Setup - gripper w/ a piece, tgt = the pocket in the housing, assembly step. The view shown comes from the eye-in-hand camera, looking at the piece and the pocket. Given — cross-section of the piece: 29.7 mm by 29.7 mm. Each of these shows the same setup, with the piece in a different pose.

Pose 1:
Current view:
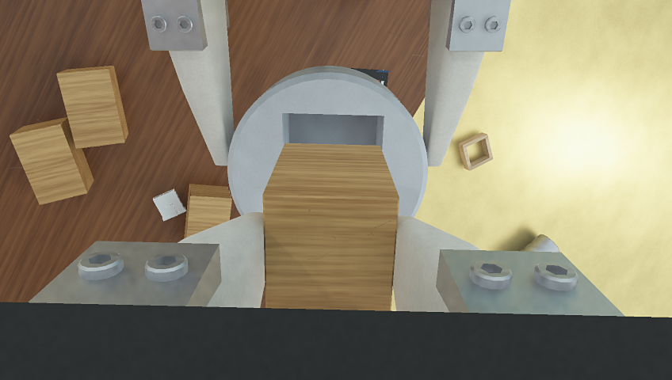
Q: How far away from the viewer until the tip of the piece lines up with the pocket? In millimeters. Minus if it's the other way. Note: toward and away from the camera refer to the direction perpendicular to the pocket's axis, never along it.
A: 0.0

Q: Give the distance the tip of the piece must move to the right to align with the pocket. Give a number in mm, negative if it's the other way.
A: 0.0

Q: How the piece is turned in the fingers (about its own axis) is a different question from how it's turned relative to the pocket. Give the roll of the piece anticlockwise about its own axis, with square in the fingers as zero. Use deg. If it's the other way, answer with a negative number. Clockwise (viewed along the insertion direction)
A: 0

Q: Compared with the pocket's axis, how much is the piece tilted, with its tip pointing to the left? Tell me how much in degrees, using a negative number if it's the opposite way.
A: 0

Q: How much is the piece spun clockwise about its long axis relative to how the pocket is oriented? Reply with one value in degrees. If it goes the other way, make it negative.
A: 0
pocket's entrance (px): [332, 163]

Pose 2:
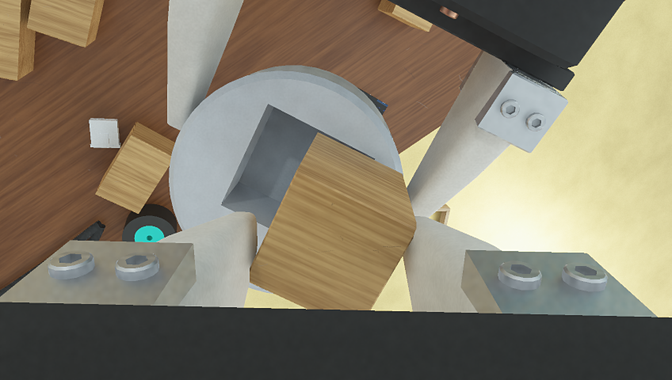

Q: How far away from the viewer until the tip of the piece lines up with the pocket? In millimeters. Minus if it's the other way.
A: -0.1

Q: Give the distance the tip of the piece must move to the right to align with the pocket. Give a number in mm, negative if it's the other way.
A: -14.4

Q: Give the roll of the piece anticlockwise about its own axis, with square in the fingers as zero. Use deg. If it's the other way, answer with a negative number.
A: -24

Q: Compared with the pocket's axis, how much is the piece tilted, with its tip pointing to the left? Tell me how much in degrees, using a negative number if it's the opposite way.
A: -2

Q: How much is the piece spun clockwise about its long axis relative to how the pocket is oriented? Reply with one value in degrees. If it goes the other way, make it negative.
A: -1
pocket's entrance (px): [296, 182]
